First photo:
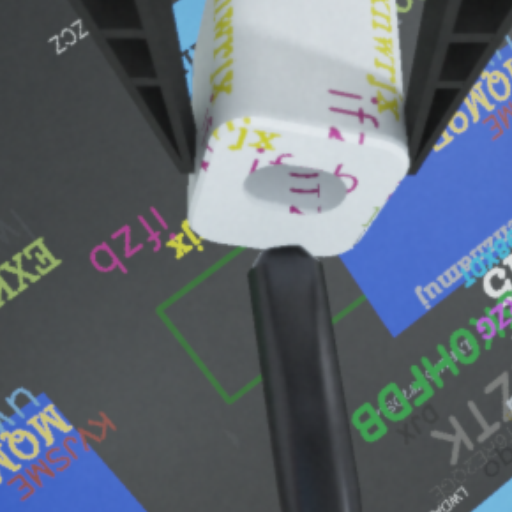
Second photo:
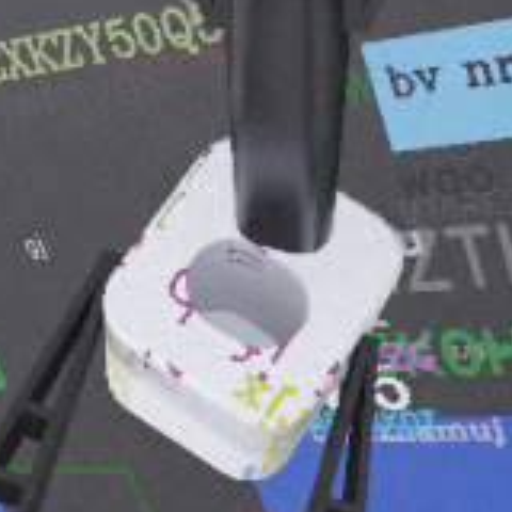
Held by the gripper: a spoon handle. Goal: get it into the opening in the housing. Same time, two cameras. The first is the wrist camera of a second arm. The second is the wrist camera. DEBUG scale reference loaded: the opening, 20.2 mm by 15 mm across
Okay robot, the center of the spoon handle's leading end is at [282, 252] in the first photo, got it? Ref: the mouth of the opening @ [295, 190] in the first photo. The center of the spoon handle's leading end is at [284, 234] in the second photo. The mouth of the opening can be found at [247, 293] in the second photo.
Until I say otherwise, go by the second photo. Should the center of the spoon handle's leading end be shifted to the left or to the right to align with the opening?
Left

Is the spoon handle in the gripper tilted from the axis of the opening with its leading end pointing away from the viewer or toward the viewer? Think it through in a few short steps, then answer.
If it were straight, the spoon handle would be seen about 23° from end-on
It's seen about 28° from end-on
Its back end leans 28 - 23 = 5° away from the viewer, so its leading end points toward the viewer
=> Toward

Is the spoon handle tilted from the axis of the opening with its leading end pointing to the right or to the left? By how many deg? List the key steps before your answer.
Leading end at [284, 234]
50 mm back along its center line: [288, 30]
If it were straight, that would be at [330, 71]
The difference has a component of 51.0 px to the left
At about 8.65 px/mm, that's 51.0 / 8.65 = 5.9 mm
Its back end leans asin(5.9 / 50) = 7° that way, so its leading end points to the right
=> Right, 7°

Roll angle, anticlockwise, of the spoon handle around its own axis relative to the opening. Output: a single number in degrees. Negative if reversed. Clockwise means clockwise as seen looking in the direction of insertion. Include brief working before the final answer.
Across its leading end, its midline runs from [255, 227] to [312, 241]
Matched to the opening, that would run from [259, 220] to [309, 248]
So it's rolled about 18° anticlockwise
=> 18

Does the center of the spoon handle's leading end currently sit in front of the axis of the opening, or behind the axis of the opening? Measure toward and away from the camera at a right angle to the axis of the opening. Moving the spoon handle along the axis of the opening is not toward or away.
Behind

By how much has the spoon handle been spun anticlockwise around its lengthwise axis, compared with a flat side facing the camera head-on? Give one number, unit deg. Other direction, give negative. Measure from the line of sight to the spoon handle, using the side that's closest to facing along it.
-14
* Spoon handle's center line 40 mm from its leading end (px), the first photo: [312, 450]
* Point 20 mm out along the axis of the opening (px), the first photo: [297, 284]
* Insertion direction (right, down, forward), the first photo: [-0.03, -0.95, 0.33]
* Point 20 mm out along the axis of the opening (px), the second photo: [259, 245]
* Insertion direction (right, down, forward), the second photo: [-0.11, 0.23, 0.97]
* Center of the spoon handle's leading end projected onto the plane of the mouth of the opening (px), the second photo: [277, 256]
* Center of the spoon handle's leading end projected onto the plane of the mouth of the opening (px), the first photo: [281, 212]

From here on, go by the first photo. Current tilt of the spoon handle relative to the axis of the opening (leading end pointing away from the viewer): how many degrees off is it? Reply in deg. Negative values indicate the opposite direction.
-4
